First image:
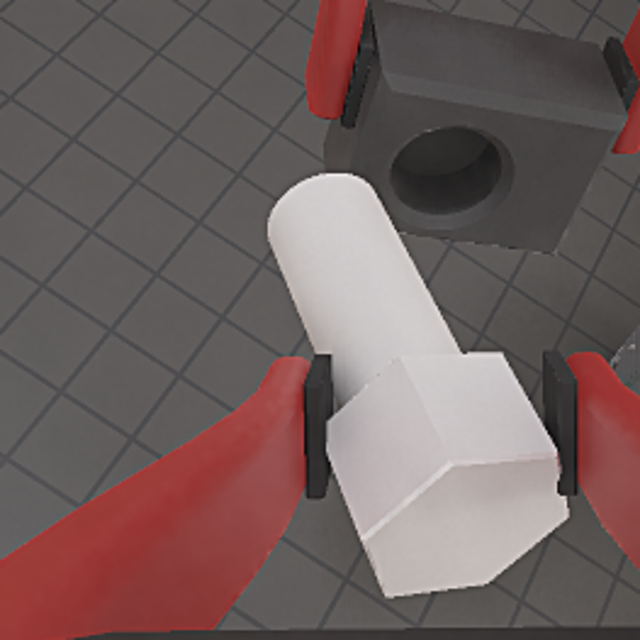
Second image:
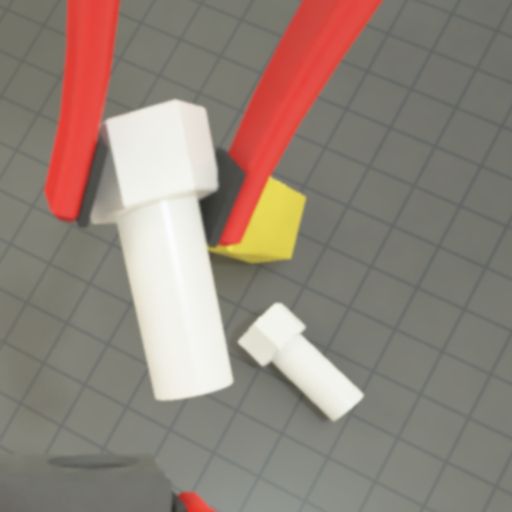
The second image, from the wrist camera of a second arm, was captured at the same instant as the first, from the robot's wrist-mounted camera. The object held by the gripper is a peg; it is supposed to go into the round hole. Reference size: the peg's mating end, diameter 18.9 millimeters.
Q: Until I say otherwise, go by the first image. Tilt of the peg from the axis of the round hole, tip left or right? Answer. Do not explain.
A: left

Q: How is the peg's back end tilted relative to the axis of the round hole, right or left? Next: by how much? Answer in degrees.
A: right, 14°

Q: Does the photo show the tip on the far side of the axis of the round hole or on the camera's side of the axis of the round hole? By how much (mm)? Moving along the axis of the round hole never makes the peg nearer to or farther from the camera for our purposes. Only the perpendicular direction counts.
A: camera's side, 11.3 mm

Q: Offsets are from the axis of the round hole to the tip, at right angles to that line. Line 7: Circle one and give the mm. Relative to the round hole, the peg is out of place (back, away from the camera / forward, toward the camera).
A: Forward, toward the camera, 11.3 mm
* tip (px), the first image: [323, 220]
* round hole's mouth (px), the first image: [447, 179]
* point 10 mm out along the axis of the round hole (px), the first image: [455, 216]
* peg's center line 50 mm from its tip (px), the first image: [435, 454]
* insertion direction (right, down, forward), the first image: [-0.11, -0.68, 0.73]
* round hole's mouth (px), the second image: [93, 461]
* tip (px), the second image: [193, 389]
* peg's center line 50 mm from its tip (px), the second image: [150, 181]
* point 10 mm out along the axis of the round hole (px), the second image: [93, 421]
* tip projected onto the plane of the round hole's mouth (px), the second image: [192, 461]
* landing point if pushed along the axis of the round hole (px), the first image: [317, 150]

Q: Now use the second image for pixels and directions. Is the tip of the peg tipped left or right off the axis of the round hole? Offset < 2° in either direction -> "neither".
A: right

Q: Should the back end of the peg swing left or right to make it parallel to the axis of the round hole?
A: right
